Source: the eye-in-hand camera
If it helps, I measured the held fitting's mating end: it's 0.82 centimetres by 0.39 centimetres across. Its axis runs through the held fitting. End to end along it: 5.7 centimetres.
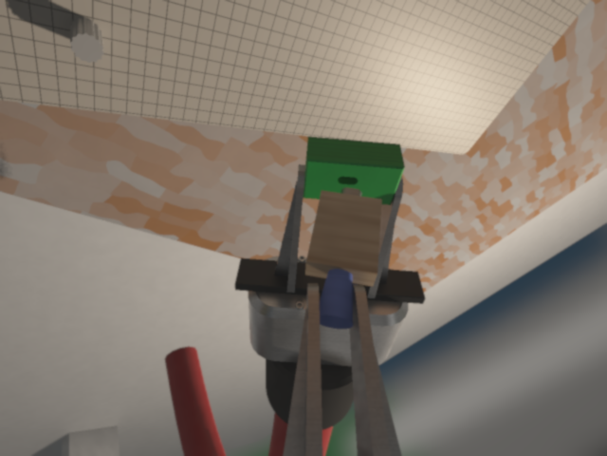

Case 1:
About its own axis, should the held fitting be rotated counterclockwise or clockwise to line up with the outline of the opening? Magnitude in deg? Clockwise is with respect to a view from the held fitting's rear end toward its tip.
Clockwise, 2.3 degrees
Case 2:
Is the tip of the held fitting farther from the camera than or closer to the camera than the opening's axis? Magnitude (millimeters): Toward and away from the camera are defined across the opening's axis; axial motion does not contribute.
Closer, 4.4 mm
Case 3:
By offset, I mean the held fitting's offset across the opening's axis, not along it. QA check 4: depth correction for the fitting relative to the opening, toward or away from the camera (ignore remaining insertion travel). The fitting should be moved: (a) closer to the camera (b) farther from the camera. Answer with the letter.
b
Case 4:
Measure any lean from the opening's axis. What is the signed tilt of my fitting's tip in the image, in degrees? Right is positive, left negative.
7.7°
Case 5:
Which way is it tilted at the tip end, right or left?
right
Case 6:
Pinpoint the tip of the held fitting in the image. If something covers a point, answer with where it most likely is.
[351, 191]
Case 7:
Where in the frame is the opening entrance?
[347, 180]
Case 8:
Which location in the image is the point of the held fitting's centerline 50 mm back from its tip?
[336, 302]
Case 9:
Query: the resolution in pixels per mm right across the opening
2.3
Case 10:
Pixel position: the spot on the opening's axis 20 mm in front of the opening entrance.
[349, 215]
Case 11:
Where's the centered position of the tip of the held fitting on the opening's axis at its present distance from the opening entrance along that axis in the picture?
[348, 199]
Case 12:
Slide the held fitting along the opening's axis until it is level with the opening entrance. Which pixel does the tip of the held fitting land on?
[350, 172]
